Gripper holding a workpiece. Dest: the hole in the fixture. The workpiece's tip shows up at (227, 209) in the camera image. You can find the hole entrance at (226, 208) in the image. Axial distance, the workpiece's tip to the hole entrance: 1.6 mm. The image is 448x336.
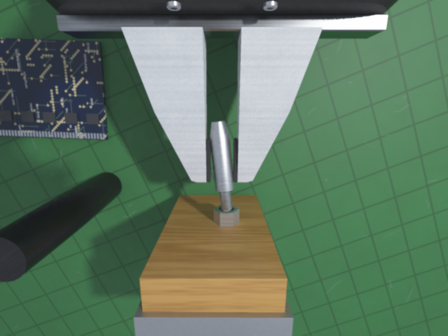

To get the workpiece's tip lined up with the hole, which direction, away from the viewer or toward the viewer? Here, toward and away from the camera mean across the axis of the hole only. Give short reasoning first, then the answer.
Tip at (227, 209), hole at (226, 208)
Gap along the axis ≈ 1.6 mm
Pushed straight in, it lands at (227, 212)
Its miss has a component of 4.2 px toward the viewer
Scale that way ≈ 0.77 px/mm
Offset = 4.2 / 0.77 = 5.5 mm
Answer: Away
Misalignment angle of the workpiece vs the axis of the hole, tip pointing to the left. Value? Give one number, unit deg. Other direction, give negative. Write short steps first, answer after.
Tip at (227, 209)
30 mm back along its center line: (221, 150)
If it were straight, that would be at (227, 149)
The difference has a component of 6.3 px to the left
At about 2.14 px/mm, that's 6.3 / 2.14 = 2.9 mm
Its tail end leans asin(2.9 / 30) = 6° that way, so its tip points to the right
Answer: -6
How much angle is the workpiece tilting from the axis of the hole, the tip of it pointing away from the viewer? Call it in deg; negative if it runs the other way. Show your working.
If it were straight, the workpiece would be seen about 67° from end-on
It's seen about 68° from end-on
Its tail end leans 68 - 67 = 1° away from the viewer, so its tip points toward the viewer
Answer: -1
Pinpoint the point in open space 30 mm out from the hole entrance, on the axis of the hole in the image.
(226, 151)
